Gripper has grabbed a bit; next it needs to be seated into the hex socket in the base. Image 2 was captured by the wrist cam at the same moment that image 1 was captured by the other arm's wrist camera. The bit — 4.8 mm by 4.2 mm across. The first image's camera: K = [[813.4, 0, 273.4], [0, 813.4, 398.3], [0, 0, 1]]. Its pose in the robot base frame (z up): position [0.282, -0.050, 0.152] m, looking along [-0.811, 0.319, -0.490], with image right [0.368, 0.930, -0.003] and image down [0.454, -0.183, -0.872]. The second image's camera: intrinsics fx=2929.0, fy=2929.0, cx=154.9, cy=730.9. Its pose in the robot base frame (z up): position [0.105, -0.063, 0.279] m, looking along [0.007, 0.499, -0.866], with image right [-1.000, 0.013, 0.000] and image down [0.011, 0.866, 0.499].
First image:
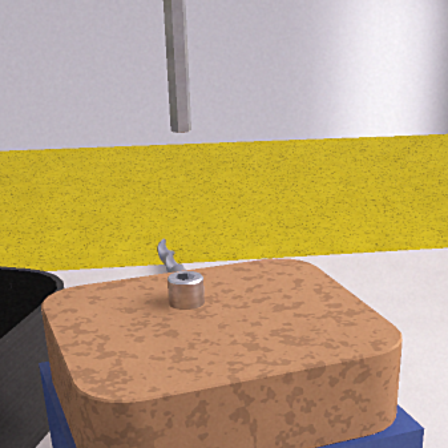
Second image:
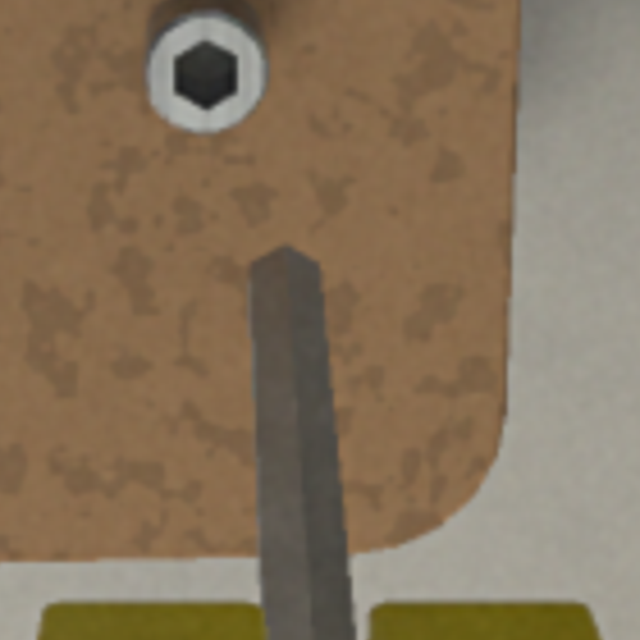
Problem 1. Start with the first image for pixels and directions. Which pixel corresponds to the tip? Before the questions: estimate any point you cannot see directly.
(181, 131)
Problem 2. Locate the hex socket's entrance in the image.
(185, 276)
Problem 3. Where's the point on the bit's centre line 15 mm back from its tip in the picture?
(177, 59)
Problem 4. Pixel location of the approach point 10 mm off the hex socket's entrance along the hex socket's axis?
(182, 236)
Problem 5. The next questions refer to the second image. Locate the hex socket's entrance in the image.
(206, 75)
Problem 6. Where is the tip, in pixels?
(284, 280)
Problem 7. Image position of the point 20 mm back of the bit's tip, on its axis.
(293, 418)
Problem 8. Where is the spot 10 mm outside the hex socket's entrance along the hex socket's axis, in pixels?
(208, 121)
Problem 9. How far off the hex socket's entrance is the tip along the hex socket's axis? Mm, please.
33.0 mm
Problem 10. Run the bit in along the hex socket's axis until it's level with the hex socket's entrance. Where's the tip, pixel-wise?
(266, 105)
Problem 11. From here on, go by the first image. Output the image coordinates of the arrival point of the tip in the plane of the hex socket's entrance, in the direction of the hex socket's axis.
(189, 269)
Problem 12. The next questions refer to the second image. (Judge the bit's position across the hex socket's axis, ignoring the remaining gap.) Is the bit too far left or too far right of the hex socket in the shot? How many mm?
Right, 3.9 mm
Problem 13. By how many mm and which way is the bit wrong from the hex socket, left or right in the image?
3.9 mm right
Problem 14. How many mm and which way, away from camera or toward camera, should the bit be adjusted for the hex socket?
2.5 mm toward the camera.
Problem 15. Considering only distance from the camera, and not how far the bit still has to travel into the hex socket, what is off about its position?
It is too far from the camera
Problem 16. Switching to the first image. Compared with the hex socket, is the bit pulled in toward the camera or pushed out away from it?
Pushed out
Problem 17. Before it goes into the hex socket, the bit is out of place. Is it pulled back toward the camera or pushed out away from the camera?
Pushed out
